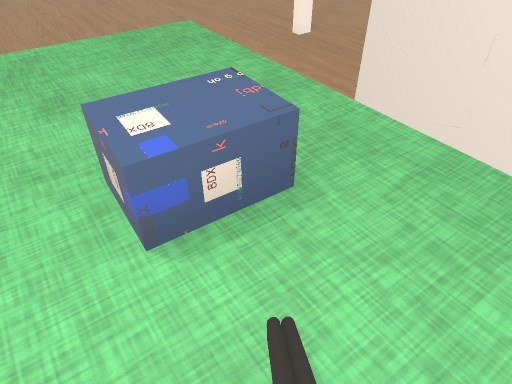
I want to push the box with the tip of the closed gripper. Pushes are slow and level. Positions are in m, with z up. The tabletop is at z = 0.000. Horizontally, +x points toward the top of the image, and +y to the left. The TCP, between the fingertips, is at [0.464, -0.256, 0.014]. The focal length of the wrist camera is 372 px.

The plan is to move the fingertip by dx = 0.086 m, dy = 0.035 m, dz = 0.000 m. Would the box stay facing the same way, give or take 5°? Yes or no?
Yes

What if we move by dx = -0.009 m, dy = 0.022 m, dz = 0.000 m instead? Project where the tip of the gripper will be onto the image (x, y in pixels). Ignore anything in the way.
[214, 357]

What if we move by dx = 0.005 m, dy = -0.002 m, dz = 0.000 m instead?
[284, 318]

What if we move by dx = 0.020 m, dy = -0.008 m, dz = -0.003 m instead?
[298, 286]
